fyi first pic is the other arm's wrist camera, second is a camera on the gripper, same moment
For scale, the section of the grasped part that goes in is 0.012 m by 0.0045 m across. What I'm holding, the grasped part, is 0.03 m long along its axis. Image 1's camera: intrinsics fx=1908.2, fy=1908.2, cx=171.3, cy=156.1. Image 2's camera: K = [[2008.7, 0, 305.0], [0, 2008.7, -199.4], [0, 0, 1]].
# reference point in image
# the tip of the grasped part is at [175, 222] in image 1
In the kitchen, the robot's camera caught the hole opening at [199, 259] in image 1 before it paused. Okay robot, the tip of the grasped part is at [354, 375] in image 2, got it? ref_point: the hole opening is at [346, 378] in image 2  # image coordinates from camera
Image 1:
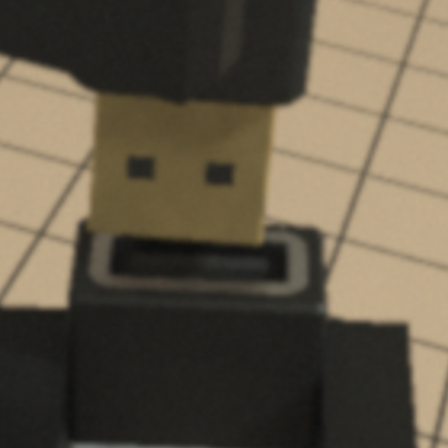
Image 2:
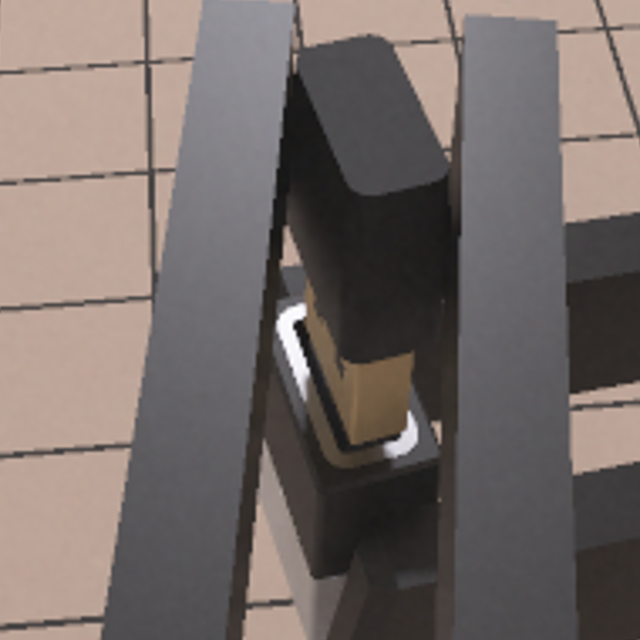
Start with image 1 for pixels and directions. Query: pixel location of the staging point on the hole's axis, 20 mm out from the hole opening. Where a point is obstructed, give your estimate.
[209, 6]
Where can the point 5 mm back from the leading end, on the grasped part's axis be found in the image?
[180, 161]
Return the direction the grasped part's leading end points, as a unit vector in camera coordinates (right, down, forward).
[-0.07, 0.84, 0.53]
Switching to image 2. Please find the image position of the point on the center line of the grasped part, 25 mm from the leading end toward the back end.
[367, 158]
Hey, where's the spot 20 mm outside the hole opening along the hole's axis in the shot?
[358, 221]
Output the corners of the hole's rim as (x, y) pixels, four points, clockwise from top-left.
[290, 321], [351, 305], [405, 438], [340, 456]
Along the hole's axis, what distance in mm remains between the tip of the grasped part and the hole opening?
3.0 mm
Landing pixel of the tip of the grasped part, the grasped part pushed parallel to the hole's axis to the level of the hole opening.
[352, 397]
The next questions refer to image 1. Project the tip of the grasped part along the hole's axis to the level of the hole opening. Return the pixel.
[174, 257]
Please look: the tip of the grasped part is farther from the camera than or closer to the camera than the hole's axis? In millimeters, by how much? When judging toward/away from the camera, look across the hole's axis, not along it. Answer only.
farther, 0.1 mm
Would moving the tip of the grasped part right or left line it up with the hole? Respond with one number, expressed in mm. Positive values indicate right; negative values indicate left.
1.7
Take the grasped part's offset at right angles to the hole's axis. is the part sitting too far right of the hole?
no
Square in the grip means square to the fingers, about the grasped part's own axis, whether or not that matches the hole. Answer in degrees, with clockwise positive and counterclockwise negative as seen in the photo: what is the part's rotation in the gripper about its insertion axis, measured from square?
-22°
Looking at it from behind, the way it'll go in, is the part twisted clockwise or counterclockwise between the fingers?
counterclockwise
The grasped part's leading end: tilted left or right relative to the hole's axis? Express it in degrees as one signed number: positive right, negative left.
-2
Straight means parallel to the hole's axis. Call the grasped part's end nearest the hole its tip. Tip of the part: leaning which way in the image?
Left
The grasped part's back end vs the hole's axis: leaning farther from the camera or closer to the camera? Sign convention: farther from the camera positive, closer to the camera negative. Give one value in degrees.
0
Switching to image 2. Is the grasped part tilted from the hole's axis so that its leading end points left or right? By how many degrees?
right, 1°
